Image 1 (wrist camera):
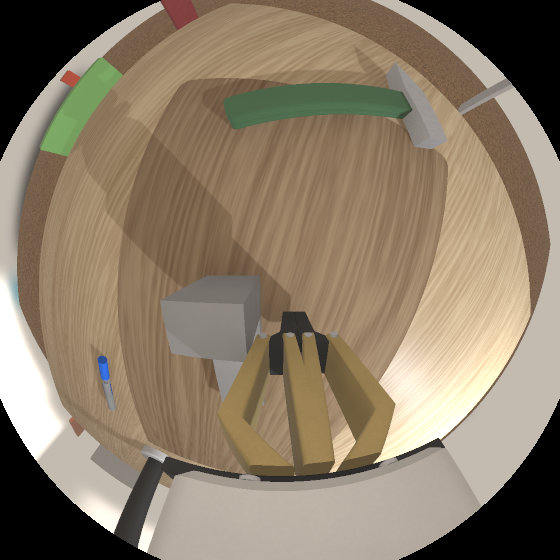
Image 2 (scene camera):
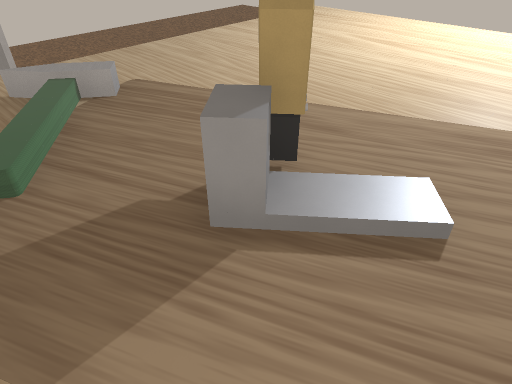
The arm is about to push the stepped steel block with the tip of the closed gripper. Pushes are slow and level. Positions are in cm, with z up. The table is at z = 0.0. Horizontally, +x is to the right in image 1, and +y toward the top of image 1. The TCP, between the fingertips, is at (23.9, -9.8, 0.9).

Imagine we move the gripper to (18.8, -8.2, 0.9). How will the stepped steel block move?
It slides, and turns counterclockwise by about 35° (seen from above).

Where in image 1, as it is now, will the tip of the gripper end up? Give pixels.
(229, 305)

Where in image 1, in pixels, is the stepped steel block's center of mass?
(228, 333)

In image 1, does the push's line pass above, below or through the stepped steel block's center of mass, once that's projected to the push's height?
Above it
